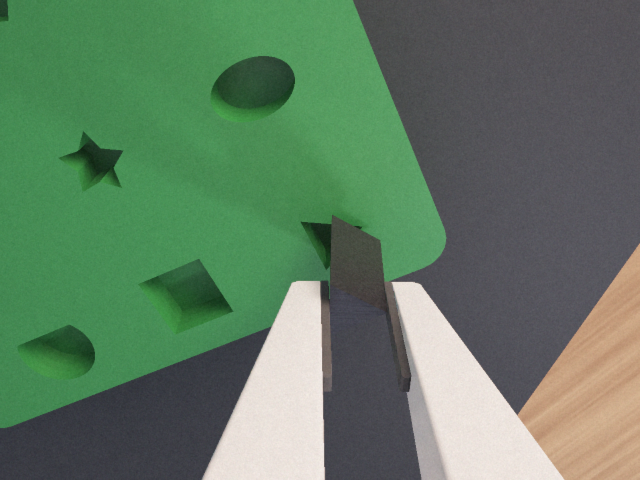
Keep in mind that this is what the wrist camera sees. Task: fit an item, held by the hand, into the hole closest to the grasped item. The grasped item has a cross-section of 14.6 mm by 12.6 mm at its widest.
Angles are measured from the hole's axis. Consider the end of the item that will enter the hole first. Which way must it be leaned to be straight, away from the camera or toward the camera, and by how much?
Away from the camera, 5°
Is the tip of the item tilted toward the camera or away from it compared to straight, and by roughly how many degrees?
Toward the camera, 5°
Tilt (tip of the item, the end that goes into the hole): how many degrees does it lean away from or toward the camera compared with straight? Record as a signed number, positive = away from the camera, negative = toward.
-5°
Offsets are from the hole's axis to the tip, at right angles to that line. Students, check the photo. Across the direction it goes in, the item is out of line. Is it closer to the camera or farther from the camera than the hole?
Closer
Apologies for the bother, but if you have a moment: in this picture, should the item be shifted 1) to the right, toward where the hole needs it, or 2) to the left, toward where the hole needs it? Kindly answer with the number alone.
2
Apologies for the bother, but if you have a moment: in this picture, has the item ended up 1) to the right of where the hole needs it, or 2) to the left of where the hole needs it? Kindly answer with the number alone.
1
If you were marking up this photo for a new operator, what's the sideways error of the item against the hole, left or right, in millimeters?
Right, 4.6 mm
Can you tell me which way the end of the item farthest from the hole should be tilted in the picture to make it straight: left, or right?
Right
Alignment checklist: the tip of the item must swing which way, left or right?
left
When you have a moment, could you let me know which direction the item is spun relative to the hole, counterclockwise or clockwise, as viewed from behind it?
Clockwise
